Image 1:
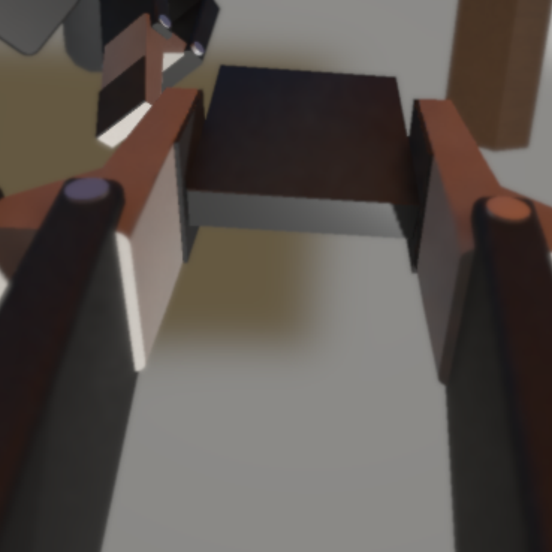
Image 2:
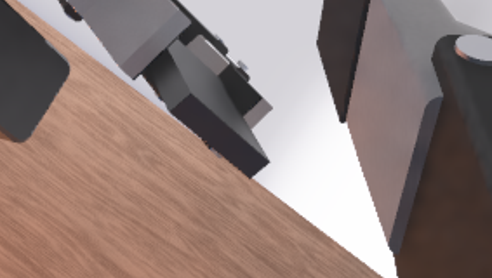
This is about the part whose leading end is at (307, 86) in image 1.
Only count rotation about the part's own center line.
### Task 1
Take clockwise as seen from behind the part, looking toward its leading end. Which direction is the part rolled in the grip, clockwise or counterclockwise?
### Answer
Clockwise
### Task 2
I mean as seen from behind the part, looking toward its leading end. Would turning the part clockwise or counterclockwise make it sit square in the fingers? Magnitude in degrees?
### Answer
Counterclockwise, 2.4°
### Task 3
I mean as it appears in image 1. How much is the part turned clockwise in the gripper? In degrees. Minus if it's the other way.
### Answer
2.4
